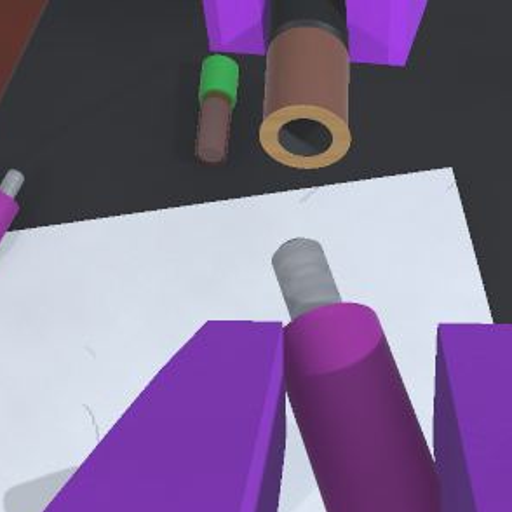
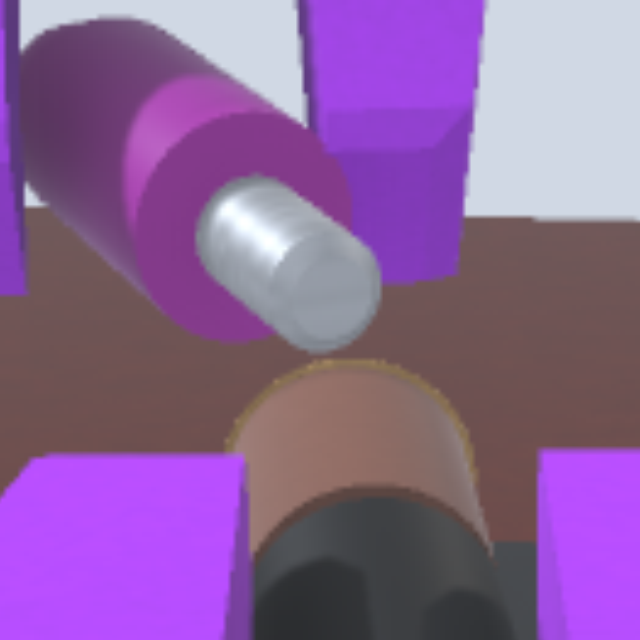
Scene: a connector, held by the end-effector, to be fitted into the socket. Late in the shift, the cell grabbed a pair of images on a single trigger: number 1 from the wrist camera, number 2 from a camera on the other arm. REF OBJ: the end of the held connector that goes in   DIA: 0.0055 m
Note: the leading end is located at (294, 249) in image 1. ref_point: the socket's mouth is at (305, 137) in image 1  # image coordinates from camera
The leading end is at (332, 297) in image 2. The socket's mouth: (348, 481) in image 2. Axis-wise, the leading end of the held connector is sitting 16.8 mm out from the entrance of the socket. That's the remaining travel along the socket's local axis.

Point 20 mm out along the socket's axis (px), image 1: (299, 285)
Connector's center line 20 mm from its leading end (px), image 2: (181, 178)
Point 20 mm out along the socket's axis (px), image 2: (317, 314)
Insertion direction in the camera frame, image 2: [0.12, 0.49, -0.87]
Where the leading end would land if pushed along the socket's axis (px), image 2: (360, 437)
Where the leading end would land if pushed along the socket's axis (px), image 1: (299, 126)
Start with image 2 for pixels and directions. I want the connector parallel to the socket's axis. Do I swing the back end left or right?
Right
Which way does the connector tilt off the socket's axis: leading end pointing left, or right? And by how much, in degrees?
18° right
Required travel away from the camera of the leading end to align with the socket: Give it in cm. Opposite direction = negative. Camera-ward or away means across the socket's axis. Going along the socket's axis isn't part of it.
0.2
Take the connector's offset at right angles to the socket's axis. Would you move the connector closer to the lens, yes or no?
No
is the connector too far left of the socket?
no
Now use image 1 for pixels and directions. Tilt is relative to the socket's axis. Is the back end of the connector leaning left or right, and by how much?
Right, 18°
